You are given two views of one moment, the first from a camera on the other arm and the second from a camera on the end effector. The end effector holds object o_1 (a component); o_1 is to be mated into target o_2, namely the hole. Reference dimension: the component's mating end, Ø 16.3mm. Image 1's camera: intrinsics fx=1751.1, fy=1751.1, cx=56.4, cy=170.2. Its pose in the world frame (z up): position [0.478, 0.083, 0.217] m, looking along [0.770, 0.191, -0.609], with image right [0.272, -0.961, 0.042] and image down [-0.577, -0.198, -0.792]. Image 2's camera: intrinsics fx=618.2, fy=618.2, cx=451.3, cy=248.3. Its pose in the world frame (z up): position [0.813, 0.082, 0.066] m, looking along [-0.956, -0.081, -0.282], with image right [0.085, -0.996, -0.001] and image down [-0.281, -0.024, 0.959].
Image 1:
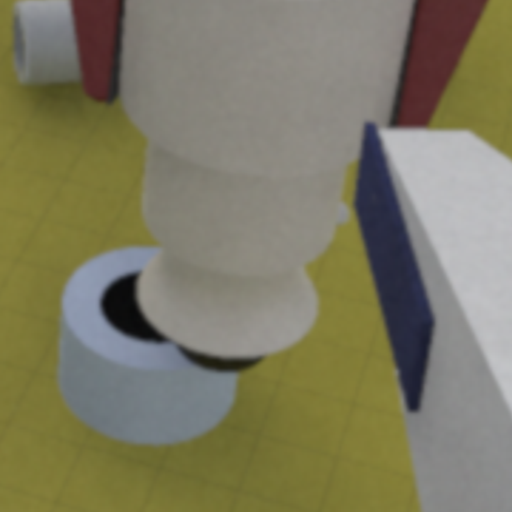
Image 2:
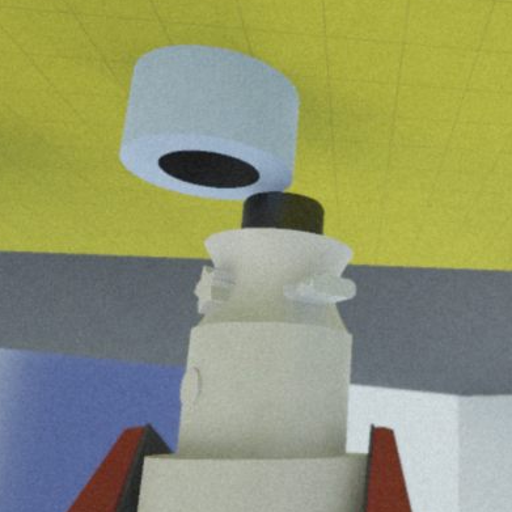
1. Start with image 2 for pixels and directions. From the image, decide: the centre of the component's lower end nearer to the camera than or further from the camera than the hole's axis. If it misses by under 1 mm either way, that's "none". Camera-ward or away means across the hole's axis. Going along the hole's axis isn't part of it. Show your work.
Image 2: tip at x=284, y=205, hole at x=210, y=170
Image 1: tip at x=221, y=339, hole at x=154, y=306
Let g be the gap along the axis, d the offset away from image 2's camera, and s the offset to the right in image 2
s ≈ 14.8 mm
In image 2 it looks 4.8 mm out along the axis: 0.93 g + 0.37 d - 0.02 s = 4.8
In image 1 it looks -4.3 mm out along the axis: 0.75 g - 0.61 d - 0.27 s = -4.3
Solving: g = 3.5 mm, d = 4.9 mm
So: further
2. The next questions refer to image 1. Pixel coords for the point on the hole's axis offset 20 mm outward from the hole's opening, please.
x=163, y=214
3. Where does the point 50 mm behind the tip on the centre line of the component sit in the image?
x=255, y=89
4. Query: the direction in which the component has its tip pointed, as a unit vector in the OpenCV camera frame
[-0.04, 0.79, 0.61]
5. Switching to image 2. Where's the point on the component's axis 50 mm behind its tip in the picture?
x=263, y=459
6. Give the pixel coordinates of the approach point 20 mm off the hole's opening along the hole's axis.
x=198, y=270
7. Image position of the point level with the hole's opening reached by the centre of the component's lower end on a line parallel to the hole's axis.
x=286, y=189
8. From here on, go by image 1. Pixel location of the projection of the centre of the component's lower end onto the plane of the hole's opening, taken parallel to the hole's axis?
x=219, y=355
